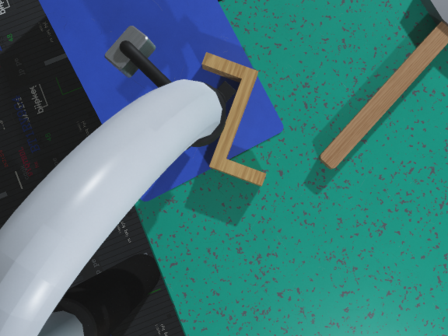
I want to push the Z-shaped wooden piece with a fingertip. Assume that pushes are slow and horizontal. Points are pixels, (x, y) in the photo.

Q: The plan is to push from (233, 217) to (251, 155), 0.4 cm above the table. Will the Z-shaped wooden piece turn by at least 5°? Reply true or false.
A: true

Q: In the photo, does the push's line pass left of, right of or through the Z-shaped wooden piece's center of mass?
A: Right of it

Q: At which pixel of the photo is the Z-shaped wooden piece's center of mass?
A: (233, 120)

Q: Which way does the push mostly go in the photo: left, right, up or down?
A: up
